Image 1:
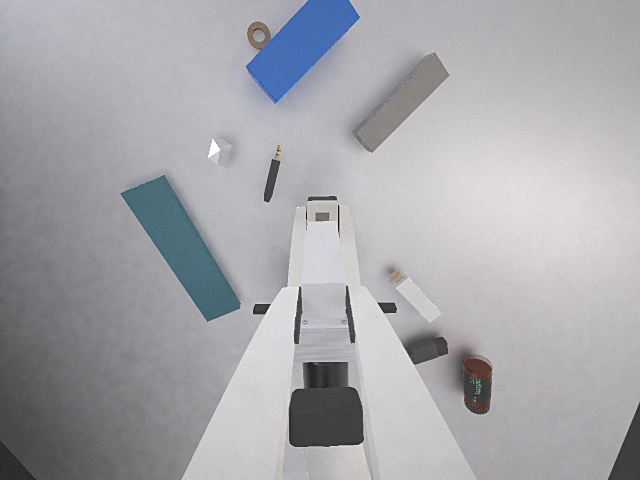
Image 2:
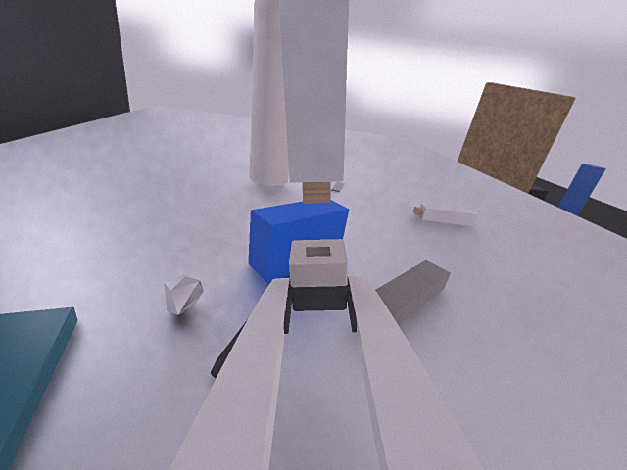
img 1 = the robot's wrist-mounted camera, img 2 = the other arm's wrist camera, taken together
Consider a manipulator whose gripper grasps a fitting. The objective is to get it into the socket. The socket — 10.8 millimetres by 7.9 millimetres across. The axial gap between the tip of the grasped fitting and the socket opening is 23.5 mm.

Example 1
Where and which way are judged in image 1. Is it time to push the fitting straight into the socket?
Yes. It's lined up and straight, so slide it straight in.
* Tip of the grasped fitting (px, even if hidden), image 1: (322, 228)
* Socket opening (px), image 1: (322, 217)
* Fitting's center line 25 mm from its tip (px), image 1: (322, 243)
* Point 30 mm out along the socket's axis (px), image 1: (322, 231)
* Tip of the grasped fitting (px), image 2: (316, 199)
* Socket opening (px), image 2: (318, 251)
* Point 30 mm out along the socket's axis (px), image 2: (316, 183)
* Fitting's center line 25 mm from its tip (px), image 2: (315, 132)
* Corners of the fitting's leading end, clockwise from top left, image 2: (304, 196), (328, 195), (329, 202), (303, 203)
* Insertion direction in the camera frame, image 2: [0.03, 0.89, 0.46]
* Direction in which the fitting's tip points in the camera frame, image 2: [0.02, 0.88, 0.47]
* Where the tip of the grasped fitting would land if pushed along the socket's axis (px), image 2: (317, 251)
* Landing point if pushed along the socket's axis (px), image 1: (322, 217)
